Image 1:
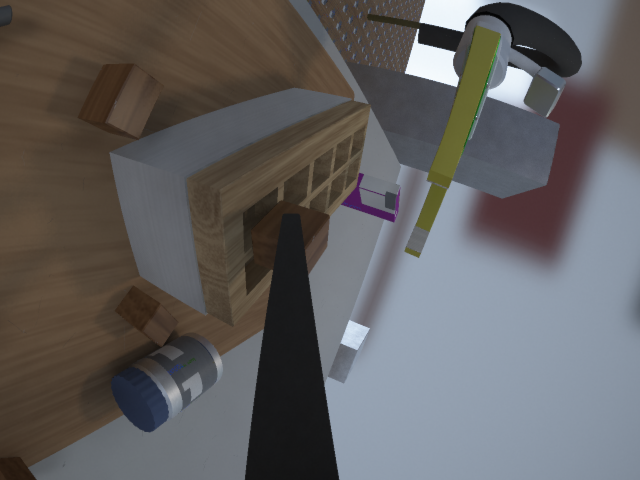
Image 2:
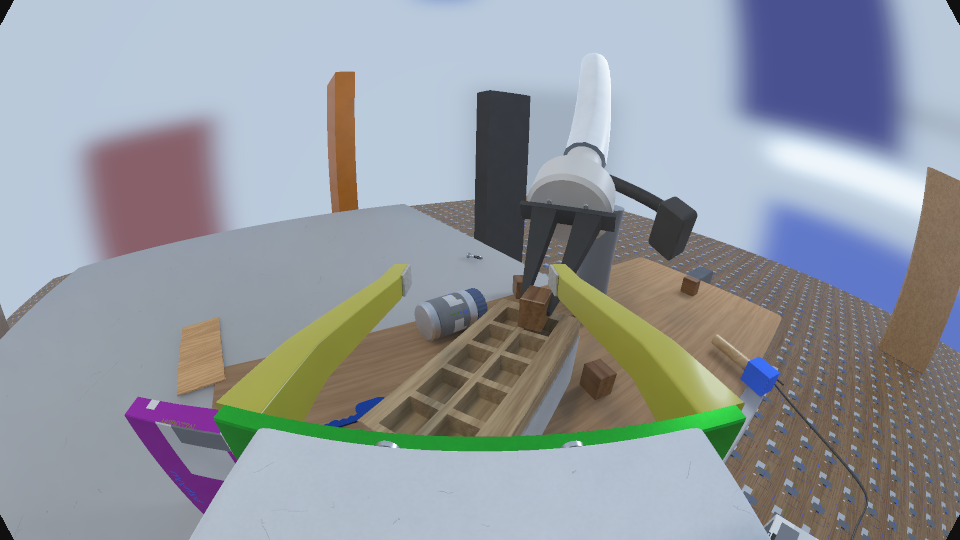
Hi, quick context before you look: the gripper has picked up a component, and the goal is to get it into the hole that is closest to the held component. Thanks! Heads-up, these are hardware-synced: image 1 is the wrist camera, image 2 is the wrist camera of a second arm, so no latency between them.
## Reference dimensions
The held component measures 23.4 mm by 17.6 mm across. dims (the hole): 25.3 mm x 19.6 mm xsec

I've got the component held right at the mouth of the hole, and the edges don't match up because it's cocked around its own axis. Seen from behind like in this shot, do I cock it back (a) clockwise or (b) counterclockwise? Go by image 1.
a
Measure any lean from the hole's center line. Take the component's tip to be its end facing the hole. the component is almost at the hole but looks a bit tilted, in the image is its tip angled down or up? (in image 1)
its tip is angled down.
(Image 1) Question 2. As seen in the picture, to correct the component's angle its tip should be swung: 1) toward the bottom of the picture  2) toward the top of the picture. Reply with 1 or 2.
2
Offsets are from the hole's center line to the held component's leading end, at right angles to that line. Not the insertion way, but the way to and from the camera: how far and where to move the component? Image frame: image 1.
5 mm closer to the camera
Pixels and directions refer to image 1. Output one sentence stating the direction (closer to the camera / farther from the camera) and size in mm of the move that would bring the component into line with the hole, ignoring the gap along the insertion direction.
Move it 5 mm closer to the camera.
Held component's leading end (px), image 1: x=266, y=230
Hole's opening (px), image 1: x=261, y=219
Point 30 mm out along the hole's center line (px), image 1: x=327, y=243
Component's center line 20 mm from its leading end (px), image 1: x=309, y=245
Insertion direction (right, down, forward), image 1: [-0.90, -0.33, 0.28]
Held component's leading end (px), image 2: x=533, y=322
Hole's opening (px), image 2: x=541, y=325
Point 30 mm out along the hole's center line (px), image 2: x=546, y=288
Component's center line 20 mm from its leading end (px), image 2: x=536, y=298
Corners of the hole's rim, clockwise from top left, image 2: x=535, y=314, x=559, y=320, x=548, y=336, x=522, y=329
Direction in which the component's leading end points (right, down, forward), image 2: [-0.03, 0.92, 0.40]
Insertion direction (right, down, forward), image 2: [-0.02, 0.93, 0.38]
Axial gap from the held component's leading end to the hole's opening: 2 mm
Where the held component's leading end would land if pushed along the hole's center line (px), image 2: x=533, y=323
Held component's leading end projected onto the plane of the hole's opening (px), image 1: x=263, y=229
